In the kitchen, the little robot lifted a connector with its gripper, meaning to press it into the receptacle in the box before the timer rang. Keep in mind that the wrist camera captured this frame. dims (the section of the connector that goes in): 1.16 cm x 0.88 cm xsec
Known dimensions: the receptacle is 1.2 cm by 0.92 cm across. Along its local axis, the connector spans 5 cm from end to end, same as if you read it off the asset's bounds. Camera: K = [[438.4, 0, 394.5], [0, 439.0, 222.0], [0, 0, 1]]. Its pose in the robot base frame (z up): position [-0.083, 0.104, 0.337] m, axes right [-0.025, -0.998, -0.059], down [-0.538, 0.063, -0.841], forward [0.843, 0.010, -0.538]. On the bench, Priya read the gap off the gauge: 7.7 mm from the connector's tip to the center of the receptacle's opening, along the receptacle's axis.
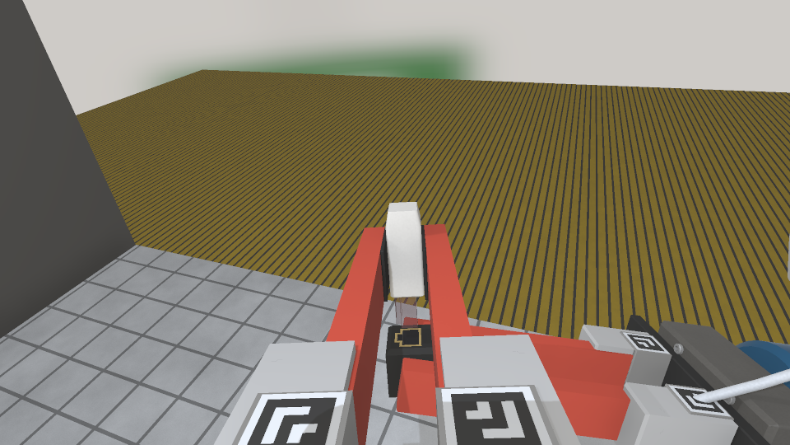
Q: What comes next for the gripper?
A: It's lined up and straight, so push it straight in.

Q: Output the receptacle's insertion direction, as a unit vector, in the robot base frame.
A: [-0.27, 0.00, -0.96]
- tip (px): x=409, y=321
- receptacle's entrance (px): x=410, y=337
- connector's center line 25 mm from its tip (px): x=406, y=266
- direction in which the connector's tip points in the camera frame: [0.06, 0.96, 0.29]
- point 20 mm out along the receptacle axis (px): x=408, y=294
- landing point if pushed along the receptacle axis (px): x=410, y=337
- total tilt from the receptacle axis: 0°
